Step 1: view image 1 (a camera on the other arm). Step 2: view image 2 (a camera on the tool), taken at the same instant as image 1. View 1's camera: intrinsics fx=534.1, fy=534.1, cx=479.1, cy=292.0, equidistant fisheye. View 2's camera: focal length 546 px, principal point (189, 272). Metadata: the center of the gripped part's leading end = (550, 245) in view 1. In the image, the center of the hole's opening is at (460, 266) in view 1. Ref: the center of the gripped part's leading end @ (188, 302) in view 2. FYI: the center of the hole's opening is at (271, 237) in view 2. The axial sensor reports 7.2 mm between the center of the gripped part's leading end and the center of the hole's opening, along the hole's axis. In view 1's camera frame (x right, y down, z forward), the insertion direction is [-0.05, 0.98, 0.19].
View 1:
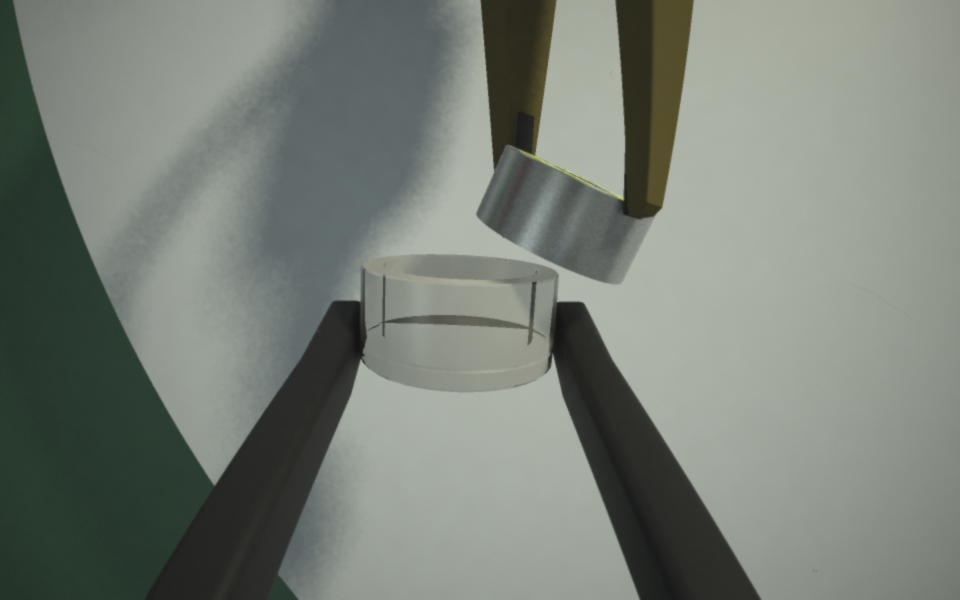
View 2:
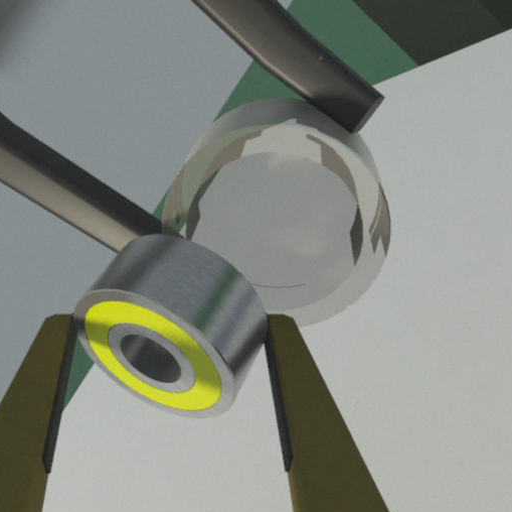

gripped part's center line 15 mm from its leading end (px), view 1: (577, 188)
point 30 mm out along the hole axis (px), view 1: (466, 145)
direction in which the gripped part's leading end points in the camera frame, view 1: [-0.40, 0.87, 0.29]
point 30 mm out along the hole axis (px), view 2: (262, 315)
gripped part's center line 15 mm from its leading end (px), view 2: (155, 351)
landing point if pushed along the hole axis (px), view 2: (193, 285)
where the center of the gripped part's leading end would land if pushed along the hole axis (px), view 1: (548, 275)
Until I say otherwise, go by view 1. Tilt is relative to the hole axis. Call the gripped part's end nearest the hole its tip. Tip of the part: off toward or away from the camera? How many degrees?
Away, 6°
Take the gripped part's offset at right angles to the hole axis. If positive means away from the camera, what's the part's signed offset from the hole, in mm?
-6 mm
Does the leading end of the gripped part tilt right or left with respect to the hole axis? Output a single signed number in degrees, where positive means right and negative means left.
-21
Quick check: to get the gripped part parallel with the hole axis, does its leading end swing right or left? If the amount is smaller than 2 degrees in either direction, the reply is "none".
right
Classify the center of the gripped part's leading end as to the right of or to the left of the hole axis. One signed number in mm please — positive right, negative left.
21
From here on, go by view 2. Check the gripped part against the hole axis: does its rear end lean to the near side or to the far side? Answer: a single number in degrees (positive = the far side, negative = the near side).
17
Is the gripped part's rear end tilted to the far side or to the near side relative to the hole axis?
far side
